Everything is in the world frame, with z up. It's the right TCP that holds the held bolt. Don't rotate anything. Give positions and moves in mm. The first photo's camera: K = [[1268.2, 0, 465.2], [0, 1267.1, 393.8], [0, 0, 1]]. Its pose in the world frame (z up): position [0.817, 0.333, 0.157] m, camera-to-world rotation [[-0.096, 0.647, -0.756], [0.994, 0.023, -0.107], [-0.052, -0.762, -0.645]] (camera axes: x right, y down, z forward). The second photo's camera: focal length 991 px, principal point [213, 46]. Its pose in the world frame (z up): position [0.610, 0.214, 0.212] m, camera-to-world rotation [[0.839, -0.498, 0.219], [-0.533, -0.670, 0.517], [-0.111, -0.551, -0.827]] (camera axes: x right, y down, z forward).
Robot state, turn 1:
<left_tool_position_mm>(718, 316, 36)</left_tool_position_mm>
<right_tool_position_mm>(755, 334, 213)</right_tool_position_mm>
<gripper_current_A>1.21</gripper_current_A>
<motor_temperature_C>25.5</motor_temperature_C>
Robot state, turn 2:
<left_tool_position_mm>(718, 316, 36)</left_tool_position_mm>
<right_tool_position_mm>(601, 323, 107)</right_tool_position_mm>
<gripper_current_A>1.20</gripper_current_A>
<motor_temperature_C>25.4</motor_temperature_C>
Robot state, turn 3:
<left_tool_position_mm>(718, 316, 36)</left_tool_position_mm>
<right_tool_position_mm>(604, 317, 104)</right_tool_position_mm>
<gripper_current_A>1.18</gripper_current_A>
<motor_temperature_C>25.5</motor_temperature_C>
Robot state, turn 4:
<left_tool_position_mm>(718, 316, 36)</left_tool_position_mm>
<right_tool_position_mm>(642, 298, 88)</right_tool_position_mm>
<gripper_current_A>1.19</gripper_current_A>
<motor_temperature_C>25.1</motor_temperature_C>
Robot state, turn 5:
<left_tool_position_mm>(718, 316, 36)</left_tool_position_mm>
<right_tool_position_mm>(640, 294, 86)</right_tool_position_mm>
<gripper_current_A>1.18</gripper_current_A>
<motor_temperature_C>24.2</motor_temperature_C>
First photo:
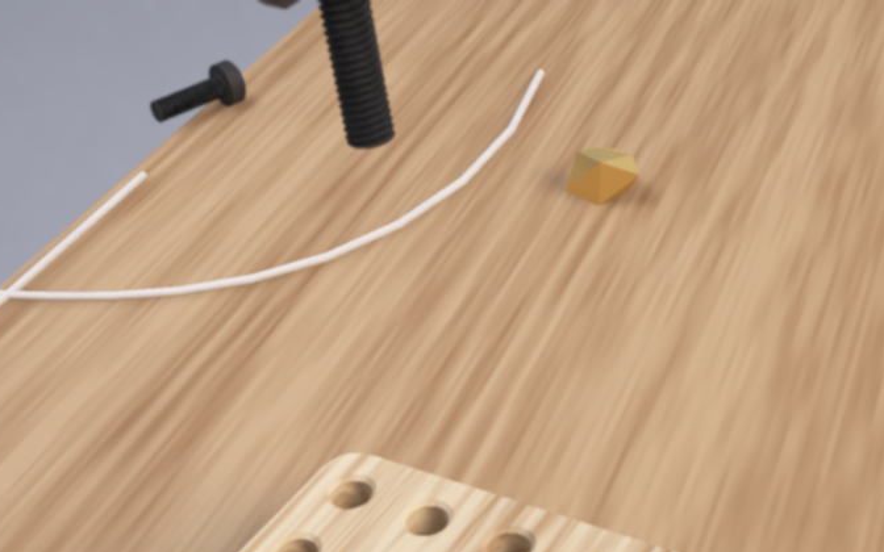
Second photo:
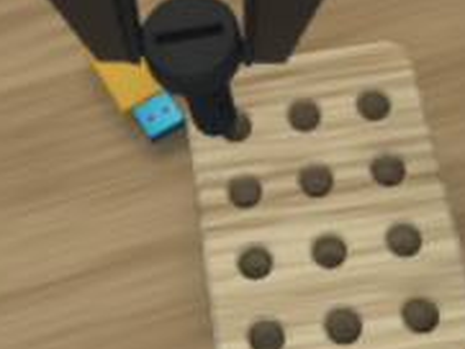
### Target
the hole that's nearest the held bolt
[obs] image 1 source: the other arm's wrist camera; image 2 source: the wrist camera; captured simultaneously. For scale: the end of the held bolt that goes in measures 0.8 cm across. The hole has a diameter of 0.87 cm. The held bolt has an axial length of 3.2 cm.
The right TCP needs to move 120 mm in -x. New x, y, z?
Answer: (520, 294, 86)
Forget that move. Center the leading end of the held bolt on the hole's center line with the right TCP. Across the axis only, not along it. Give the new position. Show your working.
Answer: Now at (640, 294, 86)
Move by (0, -3, 0)
x: 640 + 0 = 640
y: 294 - 3 = 291
z: 86 + 0 = 86
Final answer: (640, 291, 86)
